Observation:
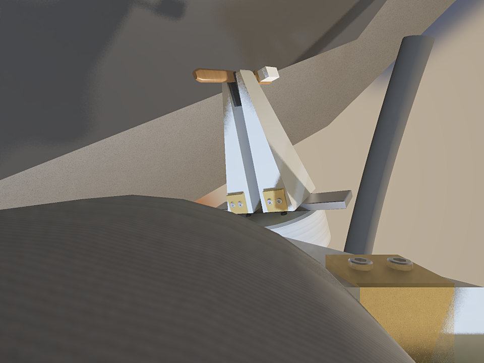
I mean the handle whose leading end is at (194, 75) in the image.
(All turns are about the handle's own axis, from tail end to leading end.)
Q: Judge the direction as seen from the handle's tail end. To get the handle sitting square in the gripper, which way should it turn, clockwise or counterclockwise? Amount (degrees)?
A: counterclockwise, 5 degrees
